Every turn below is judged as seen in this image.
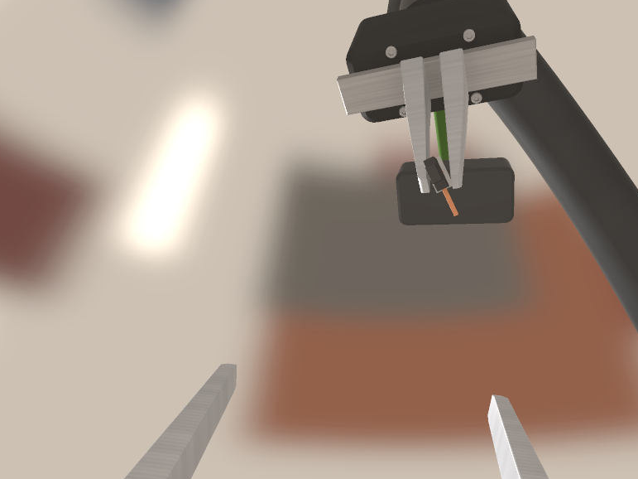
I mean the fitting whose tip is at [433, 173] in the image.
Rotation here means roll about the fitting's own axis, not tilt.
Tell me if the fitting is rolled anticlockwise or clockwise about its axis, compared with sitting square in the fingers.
Anticlockwise
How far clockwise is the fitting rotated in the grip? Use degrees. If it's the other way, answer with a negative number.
-17
